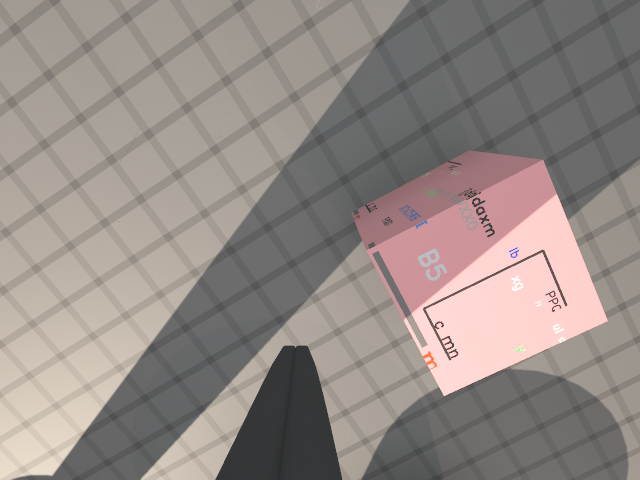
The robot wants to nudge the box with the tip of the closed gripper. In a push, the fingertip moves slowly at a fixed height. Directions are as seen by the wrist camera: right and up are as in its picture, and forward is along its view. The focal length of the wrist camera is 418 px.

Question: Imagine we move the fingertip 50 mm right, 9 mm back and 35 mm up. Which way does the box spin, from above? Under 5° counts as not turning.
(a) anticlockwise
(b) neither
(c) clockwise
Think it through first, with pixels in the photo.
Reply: The push goes from [295, 356] to [413, 278].
In the photo, it goes mostly right.
The center of mass is at [458, 257]. Projected to the push's height, it's at [472, 270].
The push's line passes above the center of mass.
Pushing right, above the center of mass, turns it clockwise.
Answer: c
